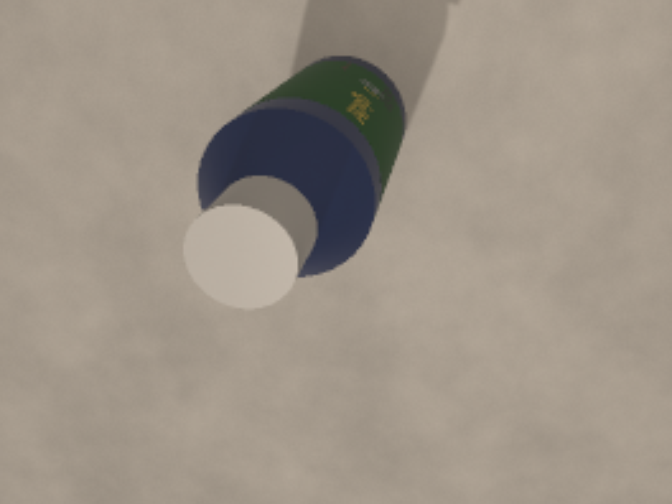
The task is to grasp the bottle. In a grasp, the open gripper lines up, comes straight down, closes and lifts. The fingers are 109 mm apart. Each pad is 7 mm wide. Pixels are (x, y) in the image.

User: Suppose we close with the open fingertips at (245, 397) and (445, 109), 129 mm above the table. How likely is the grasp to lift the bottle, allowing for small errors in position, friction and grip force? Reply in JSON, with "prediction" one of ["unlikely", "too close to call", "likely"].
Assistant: {"prediction": "unlikely"}
